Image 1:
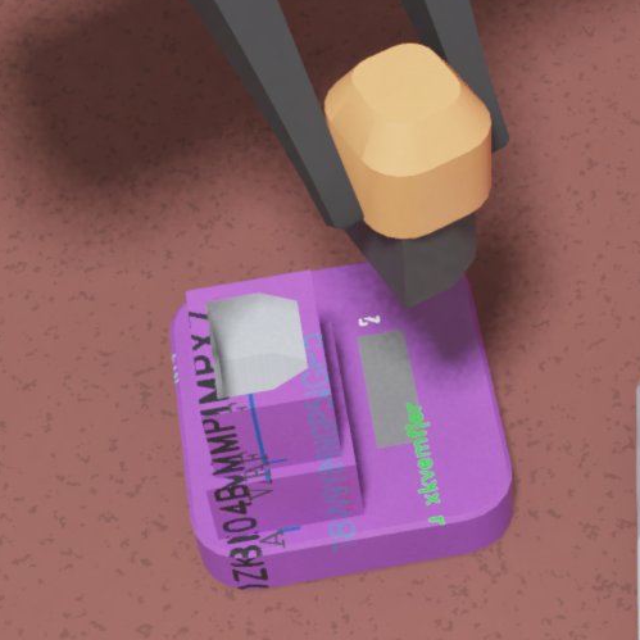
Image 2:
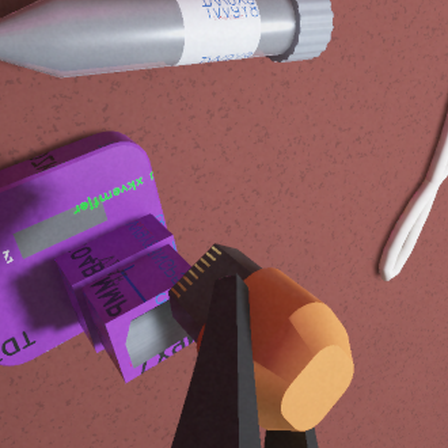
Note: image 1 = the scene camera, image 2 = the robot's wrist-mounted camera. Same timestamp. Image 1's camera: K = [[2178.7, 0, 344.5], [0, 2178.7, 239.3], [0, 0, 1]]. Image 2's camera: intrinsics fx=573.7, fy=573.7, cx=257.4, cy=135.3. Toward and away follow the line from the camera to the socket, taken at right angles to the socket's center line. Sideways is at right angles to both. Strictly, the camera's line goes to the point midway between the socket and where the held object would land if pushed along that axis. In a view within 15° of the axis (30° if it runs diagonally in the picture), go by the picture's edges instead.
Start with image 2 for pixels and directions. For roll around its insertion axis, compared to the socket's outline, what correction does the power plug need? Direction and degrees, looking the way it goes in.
Clockwise 22°
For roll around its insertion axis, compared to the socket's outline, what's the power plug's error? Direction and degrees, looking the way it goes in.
Counterclockwise 22°
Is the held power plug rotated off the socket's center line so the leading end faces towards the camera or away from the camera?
away
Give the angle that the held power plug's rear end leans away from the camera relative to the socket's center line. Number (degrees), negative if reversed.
-2
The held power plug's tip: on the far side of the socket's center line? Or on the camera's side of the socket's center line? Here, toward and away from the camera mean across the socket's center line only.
camera's side
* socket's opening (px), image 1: [256, 341]
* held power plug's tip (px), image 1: [412, 249]
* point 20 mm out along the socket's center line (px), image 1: [240, 262]
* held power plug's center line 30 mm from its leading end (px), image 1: [407, 112]
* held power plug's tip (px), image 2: [208, 284]
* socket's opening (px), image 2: [162, 327]
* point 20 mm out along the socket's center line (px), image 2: [200, 376]
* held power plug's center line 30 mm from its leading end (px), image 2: [296, 367]
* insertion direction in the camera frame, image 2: [-0.57, -0.31, 0.76]
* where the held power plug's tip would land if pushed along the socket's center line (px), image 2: [160, 236]
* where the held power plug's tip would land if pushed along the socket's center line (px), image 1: [423, 341]
